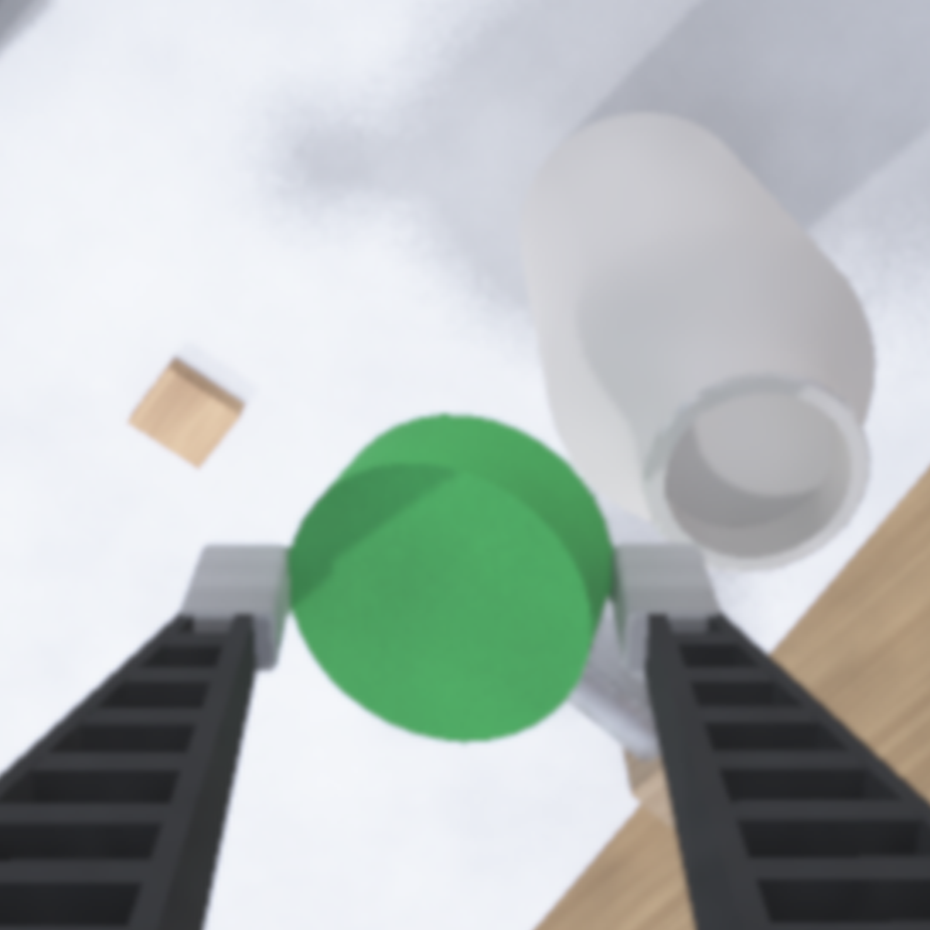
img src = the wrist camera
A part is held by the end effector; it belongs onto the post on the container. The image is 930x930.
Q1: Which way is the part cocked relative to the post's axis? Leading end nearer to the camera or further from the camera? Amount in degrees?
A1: Further, 6 deg
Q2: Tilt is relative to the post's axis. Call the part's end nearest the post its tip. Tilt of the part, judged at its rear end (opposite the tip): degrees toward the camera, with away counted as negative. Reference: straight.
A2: 6°
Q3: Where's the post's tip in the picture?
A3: [758, 478]
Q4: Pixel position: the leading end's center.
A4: [469, 547]
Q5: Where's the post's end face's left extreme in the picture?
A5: [651, 504]
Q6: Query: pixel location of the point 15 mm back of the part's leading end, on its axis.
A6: [433, 608]
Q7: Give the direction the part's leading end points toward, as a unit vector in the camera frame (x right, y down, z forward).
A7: [0.28, -0.34, 0.90]
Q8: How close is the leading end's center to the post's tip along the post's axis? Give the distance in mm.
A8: 17.3 mm
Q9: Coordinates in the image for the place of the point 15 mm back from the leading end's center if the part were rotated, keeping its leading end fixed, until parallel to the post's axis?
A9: [471, 614]
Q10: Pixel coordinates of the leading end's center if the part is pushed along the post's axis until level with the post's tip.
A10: [468, 483]
